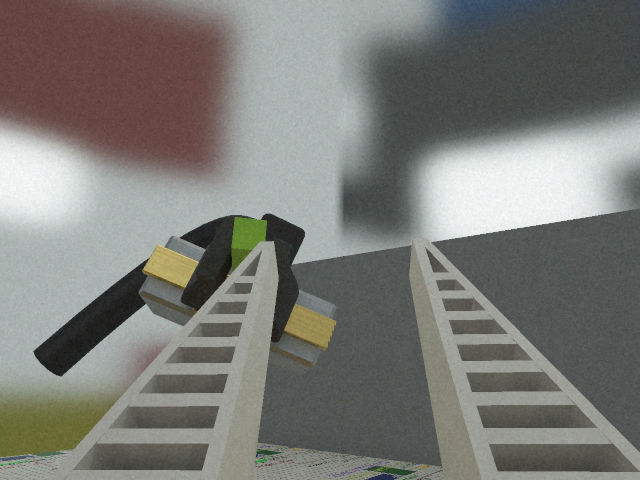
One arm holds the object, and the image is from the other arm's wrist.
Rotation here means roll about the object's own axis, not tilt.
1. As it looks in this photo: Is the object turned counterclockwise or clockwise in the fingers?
counterclockwise
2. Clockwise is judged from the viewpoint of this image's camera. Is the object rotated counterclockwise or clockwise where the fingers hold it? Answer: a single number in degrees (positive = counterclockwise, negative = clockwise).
+19
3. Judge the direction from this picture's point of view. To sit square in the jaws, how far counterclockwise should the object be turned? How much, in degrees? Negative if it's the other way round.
-19
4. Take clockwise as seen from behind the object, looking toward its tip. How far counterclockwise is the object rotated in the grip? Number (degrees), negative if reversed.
-19
